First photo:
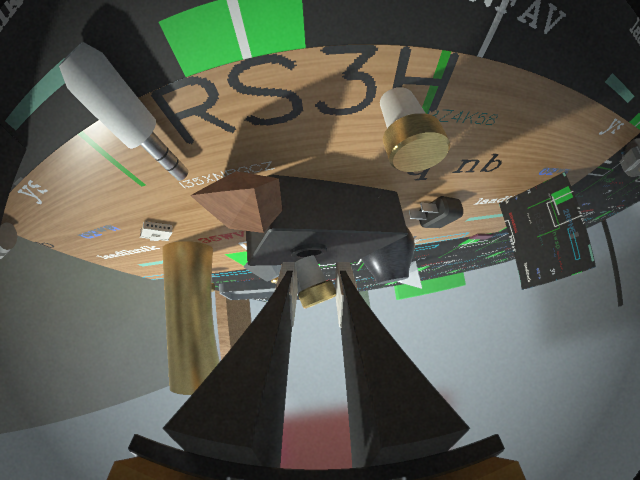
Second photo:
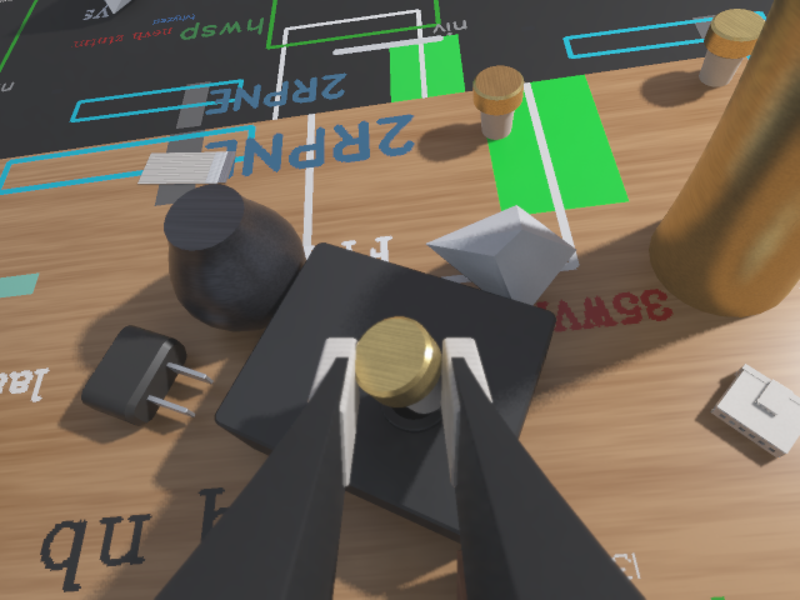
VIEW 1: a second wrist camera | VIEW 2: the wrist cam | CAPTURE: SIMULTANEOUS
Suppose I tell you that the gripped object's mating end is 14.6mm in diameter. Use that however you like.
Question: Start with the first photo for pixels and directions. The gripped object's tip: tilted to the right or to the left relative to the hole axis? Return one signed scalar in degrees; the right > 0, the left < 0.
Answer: -15.0
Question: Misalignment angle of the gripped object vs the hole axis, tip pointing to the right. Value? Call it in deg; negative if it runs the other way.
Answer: -15.0
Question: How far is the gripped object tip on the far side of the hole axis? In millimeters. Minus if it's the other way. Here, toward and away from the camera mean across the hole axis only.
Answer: 0
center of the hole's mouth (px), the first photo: (309, 253)
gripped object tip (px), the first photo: (303, 260)
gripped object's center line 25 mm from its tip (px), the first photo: (320, 301)
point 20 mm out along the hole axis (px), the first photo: (313, 288)
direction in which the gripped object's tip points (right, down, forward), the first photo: [-0.38, -0.89, 0.24]
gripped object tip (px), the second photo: (426, 390)
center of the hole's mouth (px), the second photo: (414, 393)
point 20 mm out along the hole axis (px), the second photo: (406, 366)
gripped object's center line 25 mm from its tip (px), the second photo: (390, 355)
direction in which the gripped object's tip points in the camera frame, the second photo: [0.38, 0.47, 0.80]
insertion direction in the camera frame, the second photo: [0.13, 0.49, 0.86]
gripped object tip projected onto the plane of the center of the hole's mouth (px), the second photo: (427, 394)
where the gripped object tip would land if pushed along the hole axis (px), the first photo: (303, 254)
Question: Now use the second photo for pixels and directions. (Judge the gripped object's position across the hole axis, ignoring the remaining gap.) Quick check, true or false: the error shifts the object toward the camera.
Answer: True
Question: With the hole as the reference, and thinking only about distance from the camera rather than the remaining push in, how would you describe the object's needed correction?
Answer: Further from the camera
